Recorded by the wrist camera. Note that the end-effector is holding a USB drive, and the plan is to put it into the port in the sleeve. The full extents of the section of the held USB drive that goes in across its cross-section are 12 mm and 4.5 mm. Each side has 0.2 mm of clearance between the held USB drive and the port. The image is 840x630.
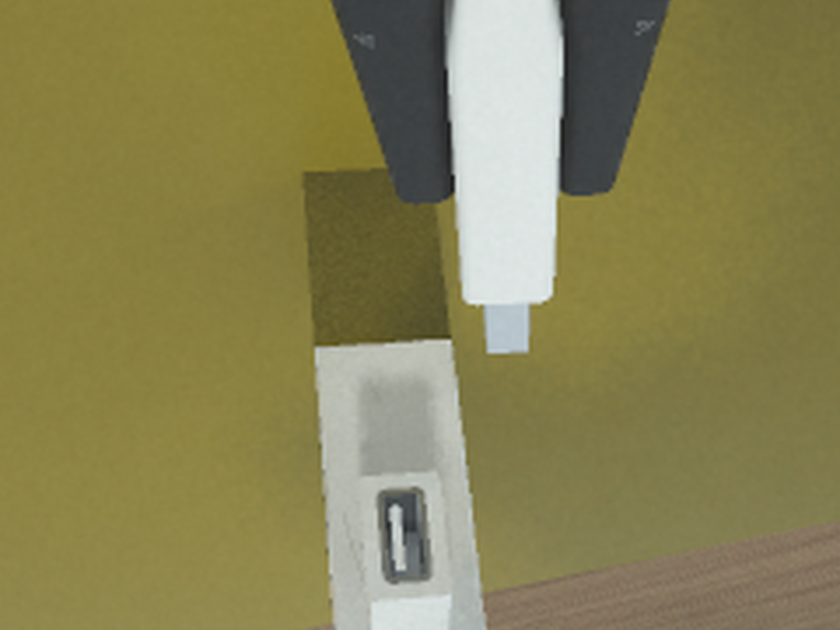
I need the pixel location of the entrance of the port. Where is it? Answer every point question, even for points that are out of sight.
(404, 534)
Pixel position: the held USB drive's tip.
(504, 305)
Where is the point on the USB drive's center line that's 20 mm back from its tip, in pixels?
(503, 185)
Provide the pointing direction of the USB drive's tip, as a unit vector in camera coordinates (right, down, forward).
[0.01, 0.40, 0.92]
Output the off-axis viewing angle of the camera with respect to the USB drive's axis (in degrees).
34
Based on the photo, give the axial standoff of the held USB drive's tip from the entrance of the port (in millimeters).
45.1
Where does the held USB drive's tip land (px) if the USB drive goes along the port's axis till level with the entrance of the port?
(484, 499)
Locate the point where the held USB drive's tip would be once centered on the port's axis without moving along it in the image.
(402, 347)
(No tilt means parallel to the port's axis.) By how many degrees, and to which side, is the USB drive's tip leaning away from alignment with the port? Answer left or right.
4 degrees, right
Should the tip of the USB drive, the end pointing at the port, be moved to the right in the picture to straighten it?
No
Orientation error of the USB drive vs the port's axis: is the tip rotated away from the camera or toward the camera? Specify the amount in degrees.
2 degrees away
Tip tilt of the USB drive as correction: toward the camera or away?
As correction, the tip should be tilted 2° toward the camera.
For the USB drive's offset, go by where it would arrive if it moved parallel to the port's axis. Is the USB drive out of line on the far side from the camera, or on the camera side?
On the far side from the camera, 6.0 mm.
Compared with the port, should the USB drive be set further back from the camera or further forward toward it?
Further forward
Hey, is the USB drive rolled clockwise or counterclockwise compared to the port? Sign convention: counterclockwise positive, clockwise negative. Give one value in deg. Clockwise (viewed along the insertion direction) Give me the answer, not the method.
-4
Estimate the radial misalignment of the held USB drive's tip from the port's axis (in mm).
12.2
